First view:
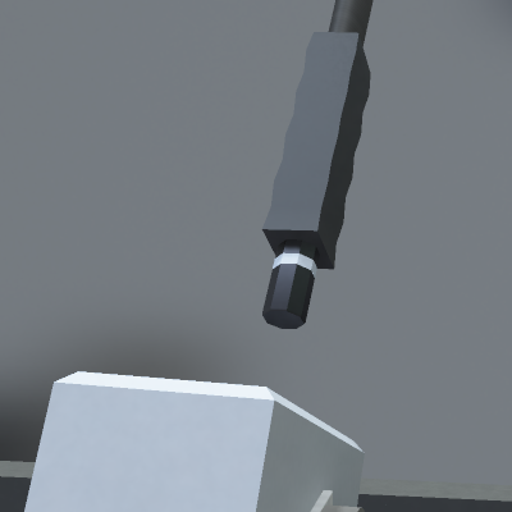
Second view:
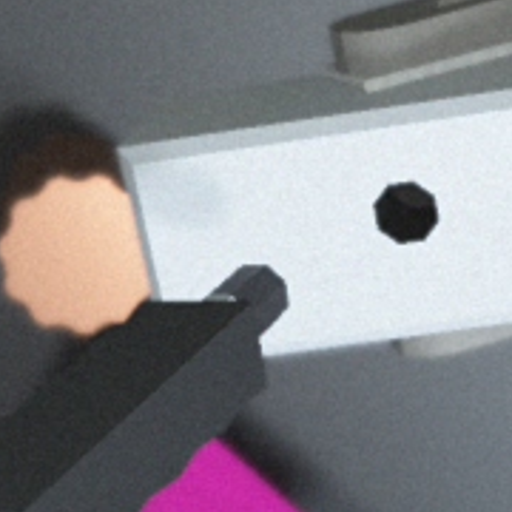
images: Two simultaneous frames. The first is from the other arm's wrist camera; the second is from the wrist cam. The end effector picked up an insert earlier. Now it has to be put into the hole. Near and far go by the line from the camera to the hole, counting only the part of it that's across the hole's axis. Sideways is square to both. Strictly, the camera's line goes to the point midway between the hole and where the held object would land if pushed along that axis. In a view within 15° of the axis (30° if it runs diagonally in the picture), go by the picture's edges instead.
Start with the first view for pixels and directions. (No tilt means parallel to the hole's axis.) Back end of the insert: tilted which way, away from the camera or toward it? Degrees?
Away from the camera, 15°
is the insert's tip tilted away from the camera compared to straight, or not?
no
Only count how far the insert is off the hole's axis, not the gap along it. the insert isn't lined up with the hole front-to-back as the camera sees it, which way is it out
back, away from the camera
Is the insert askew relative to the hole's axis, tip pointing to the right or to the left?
Left
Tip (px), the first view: [283, 320]
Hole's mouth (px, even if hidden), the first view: [250, 412]
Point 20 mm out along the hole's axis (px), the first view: [283, 218]
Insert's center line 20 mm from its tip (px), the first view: [316, 171]
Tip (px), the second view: [260, 292]
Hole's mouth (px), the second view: [406, 212]
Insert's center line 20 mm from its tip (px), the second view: [127, 413]
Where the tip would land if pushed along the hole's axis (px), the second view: [286, 242]
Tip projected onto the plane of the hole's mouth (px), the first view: [265, 424]
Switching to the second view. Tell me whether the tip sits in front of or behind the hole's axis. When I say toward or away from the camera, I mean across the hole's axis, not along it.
Behind
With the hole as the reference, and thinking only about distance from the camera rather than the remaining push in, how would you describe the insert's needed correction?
Closer to the camera
